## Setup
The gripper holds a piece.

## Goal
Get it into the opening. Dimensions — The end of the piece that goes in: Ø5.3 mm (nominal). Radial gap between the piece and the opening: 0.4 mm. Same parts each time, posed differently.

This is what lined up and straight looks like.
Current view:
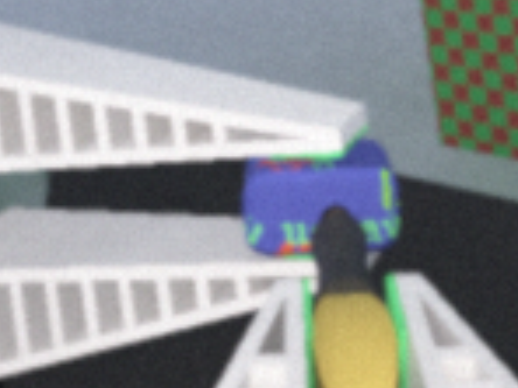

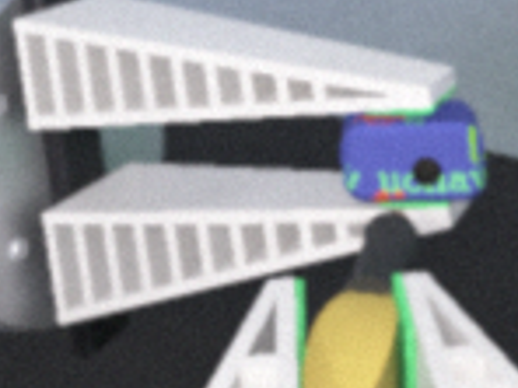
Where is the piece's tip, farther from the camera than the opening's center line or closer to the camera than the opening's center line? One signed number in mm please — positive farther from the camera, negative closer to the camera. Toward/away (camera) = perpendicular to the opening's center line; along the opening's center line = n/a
1.9
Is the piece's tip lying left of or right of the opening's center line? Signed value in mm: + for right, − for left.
-6.3
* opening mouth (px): (426,171)

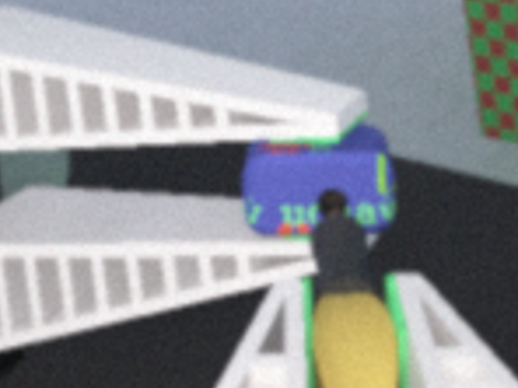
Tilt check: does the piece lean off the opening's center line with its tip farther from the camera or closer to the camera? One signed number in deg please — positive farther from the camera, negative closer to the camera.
0.5
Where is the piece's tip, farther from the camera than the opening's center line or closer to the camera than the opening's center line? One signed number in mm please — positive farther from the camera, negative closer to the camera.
1.1
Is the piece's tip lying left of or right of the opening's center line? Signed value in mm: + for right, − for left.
0.7
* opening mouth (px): (332,204)

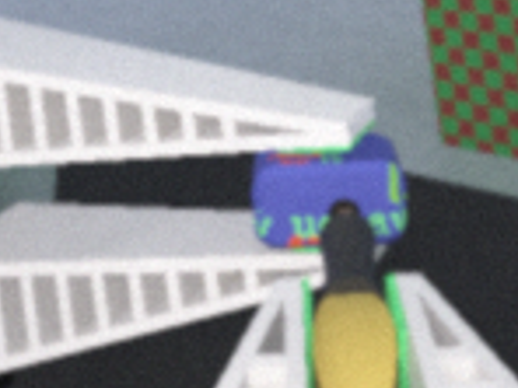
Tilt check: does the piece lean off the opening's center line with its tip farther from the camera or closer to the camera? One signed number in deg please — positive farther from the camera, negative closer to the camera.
-0.1
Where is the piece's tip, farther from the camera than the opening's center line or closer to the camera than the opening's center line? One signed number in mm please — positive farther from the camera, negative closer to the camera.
0.1
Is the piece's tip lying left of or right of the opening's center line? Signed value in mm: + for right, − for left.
0.1
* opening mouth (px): (344,214)

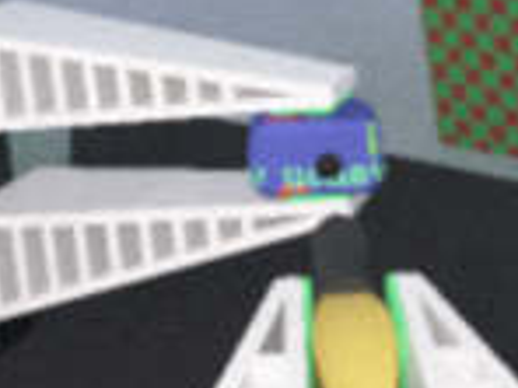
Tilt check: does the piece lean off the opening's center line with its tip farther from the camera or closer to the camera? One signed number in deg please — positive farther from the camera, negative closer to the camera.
0.0
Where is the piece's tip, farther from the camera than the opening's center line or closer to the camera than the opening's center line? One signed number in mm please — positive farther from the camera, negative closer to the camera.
-0.1
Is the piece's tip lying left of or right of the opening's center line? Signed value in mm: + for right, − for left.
0.0
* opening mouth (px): (328,166)

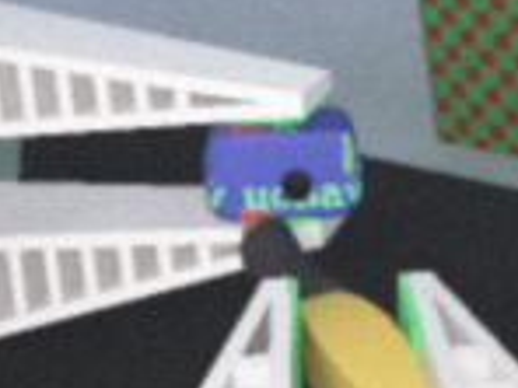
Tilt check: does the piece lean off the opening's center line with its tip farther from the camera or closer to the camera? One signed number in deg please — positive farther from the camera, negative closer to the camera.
-0.2
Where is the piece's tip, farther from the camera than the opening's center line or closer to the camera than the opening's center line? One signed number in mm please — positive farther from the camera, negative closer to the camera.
6.9
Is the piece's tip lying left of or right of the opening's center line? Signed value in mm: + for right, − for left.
-7.4
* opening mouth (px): (297,185)

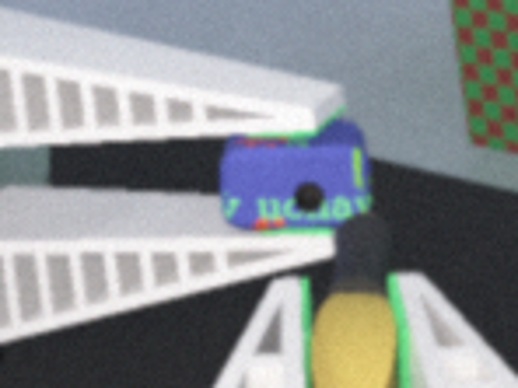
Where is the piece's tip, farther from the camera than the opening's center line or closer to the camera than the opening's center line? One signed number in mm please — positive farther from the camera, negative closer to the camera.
2.4
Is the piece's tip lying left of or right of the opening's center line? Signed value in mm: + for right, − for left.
10.0
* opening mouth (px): (308,197)

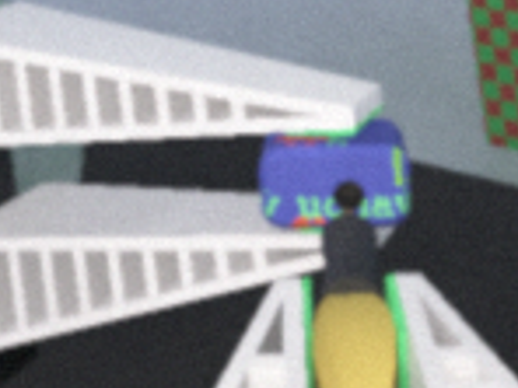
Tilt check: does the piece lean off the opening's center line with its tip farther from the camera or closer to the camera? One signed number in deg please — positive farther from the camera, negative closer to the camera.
0.1
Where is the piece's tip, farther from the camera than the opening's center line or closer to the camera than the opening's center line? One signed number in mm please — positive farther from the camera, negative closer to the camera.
2.4
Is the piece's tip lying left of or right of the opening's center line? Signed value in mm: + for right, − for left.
-0.4
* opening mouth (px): (349,196)
